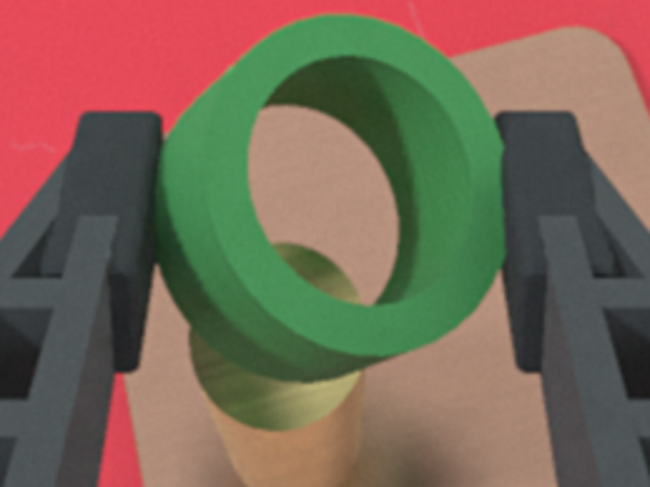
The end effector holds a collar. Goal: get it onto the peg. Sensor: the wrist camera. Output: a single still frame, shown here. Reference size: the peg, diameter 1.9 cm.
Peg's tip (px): (277, 333)
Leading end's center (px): (295, 217)
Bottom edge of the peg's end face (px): (276, 431)
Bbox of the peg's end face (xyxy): [188, 242, 366, 430]
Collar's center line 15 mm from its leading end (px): (361, 176)
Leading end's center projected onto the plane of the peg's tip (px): (302, 289)
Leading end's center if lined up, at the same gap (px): (266, 267)
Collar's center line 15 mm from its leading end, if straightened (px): (291, 167)
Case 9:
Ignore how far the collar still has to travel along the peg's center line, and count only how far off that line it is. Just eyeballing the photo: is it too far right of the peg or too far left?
It's too far right.
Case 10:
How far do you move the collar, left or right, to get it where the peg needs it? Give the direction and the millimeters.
3 mm left
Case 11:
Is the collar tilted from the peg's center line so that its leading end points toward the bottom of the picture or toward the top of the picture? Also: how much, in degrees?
Up, 2°
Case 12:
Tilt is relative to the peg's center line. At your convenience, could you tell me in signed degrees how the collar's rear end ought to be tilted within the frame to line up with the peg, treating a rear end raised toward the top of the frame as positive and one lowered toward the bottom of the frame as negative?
+2°
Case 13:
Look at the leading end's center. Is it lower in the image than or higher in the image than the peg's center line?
Higher
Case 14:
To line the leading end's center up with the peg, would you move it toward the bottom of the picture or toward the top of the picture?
Down
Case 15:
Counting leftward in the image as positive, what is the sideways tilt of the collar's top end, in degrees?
-23°
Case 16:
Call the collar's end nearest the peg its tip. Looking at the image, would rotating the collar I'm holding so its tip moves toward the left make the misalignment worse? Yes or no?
Yes
